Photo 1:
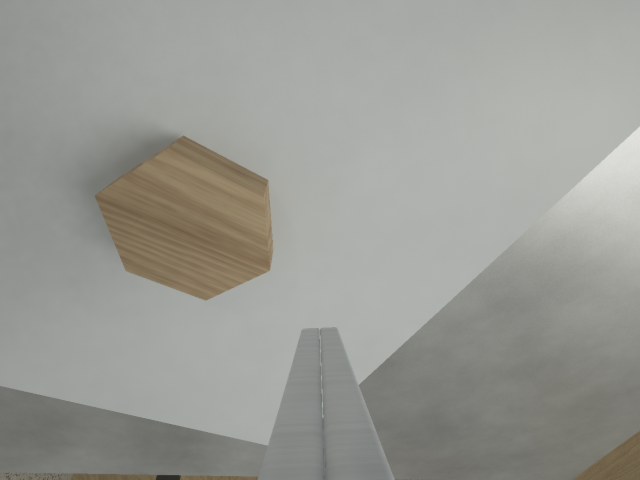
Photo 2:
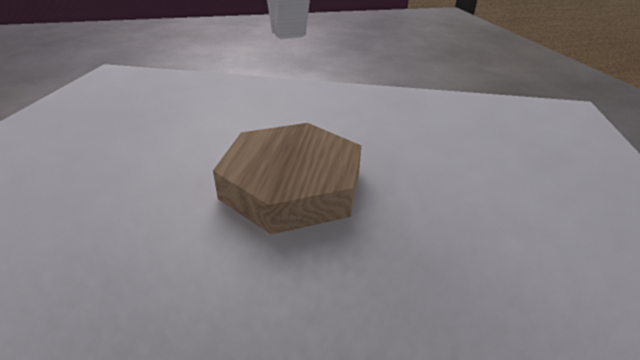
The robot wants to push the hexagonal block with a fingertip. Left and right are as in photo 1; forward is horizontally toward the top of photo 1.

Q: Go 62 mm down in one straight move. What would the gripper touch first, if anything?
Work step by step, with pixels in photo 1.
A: Path of the gripper's tip: (320, 340) to (316, 235)
Height above the table: 54 mm to -7 mm
After 56 mm, a finger hits the table at (307, 233).
Answer: The table
